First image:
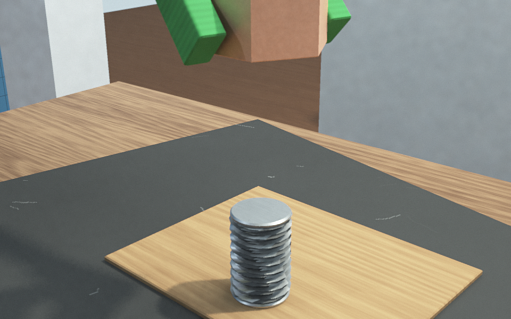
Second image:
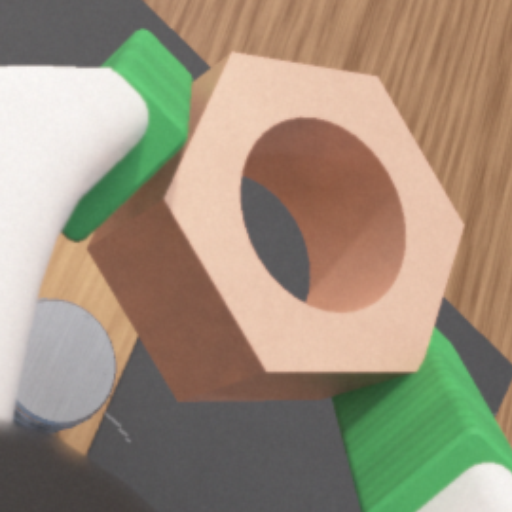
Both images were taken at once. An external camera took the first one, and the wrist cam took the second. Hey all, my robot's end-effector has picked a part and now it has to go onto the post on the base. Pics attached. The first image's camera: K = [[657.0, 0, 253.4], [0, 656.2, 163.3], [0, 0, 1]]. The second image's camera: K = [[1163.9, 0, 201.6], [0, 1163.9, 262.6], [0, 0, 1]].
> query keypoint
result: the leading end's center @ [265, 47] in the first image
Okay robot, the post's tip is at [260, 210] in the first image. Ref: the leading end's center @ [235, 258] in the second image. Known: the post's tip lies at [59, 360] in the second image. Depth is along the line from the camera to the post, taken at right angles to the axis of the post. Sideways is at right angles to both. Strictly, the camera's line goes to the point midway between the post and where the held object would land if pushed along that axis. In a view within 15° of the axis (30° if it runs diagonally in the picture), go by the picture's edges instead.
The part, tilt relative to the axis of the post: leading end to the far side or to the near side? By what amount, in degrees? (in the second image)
0°
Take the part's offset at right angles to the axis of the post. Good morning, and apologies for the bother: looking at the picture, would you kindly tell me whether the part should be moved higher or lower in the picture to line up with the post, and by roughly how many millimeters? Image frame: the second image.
Lower, by 1.9 mm
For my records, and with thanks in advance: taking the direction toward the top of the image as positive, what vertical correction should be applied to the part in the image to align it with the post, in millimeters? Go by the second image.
-1.9 mm
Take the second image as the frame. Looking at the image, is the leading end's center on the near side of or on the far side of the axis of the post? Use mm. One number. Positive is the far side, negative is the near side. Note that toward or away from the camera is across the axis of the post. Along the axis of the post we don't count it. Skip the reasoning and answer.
-0.6
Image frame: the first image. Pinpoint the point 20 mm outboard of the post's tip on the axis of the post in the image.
[260, 160]
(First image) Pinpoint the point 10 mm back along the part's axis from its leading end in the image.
[265, 17]
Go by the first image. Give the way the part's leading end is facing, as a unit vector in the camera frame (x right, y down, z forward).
[0.01, 0.92, 0.38]
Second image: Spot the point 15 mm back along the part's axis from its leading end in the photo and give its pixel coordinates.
[300, 226]
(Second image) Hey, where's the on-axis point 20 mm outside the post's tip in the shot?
[109, 336]
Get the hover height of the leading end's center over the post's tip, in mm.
61.0 mm
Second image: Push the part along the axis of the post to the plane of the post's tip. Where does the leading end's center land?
[52, 352]
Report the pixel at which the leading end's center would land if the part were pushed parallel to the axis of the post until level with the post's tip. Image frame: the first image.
[265, 208]
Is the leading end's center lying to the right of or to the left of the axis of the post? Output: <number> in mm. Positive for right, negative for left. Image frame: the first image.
+1.7
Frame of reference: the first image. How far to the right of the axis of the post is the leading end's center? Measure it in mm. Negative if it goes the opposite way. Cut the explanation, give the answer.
+1.7
